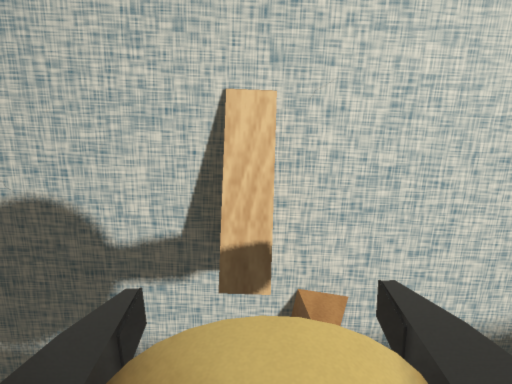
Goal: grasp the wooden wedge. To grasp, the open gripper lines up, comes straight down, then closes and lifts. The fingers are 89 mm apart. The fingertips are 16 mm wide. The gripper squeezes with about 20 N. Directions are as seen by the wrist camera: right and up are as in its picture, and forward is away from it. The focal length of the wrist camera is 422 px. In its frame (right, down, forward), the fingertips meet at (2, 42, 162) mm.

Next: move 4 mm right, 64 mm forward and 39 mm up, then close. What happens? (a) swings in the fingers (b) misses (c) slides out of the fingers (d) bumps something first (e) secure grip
e

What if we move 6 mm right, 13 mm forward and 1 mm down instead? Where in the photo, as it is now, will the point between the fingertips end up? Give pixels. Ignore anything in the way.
(275, 296)

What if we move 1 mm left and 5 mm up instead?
(259, 287)

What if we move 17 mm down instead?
(260, 345)

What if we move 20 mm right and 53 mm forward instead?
(299, 274)

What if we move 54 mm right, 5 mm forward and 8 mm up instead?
(398, 277)

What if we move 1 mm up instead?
(260, 299)

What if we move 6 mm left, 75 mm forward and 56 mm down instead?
(248, 366)

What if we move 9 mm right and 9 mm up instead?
(284, 279)
